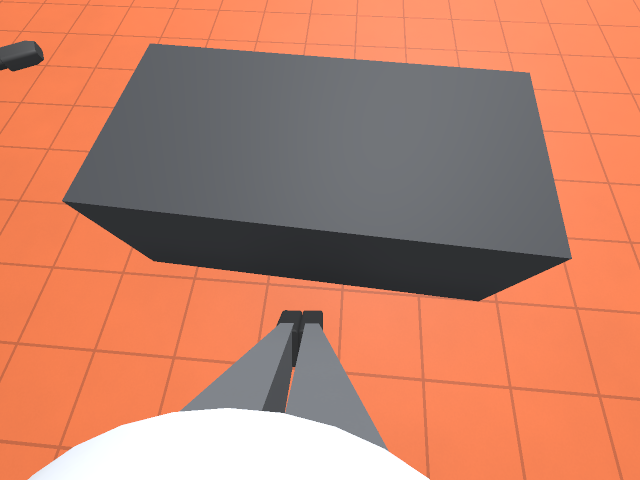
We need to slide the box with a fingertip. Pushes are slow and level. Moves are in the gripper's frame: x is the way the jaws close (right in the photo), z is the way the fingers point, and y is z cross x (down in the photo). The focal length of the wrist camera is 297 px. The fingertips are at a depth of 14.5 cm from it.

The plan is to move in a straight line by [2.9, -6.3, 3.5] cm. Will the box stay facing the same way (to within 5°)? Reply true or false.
false

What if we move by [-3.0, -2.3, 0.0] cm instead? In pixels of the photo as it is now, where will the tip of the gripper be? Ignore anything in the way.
[239, 279]
